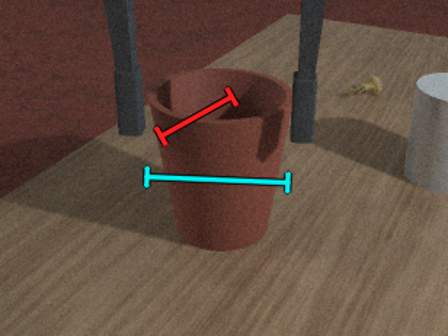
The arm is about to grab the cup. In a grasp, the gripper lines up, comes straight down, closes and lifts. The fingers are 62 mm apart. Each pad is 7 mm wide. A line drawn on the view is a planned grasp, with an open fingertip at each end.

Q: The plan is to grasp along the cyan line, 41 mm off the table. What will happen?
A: It slips out as the fingers close.
